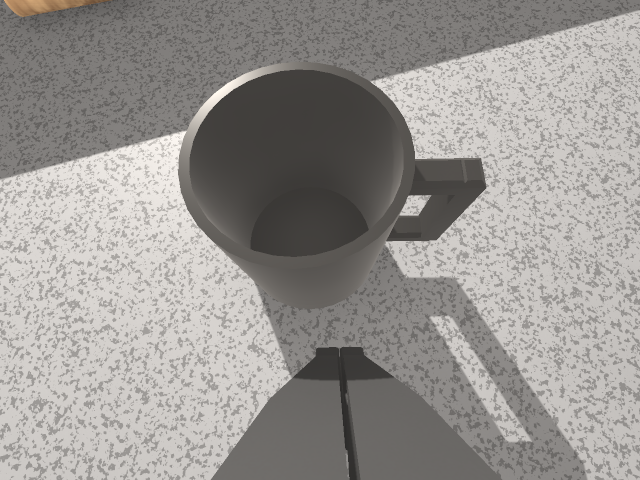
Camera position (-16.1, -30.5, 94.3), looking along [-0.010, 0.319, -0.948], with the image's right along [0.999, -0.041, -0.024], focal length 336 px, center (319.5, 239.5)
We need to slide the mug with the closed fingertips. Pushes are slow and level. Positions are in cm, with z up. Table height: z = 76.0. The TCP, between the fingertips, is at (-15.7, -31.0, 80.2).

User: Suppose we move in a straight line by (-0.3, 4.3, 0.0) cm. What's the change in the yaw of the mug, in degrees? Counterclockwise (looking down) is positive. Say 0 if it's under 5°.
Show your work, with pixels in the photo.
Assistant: The push goes from (339, 366) to (327, 261).
In the photo, it goes mostly up.
The center of mass is at (319, 216).
The push's line passes through the center of mass.
Pushing up, through the center of mass, slides it with almost no turn.
Answer: 0
